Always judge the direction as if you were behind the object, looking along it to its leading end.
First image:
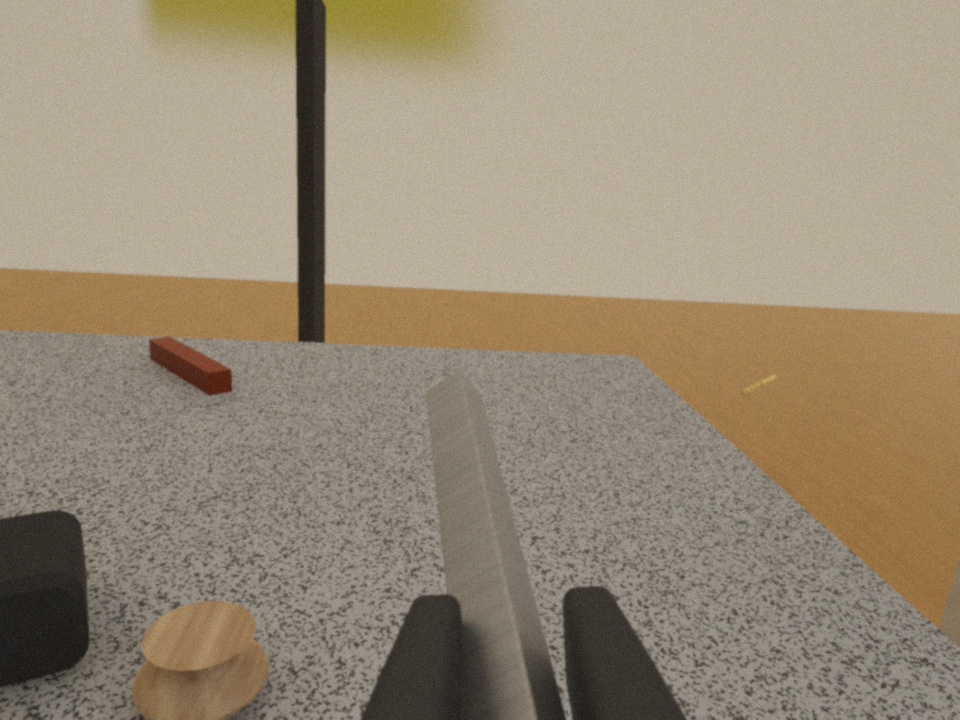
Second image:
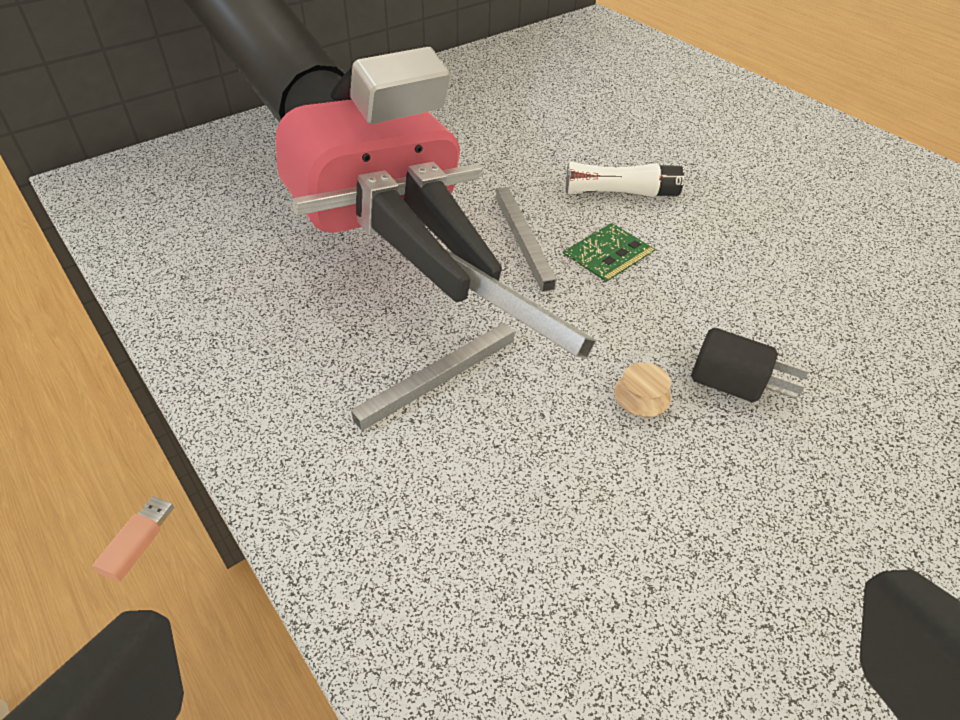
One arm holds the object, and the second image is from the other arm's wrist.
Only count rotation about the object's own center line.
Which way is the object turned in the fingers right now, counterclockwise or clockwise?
counterclockwise
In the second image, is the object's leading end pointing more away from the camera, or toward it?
toward
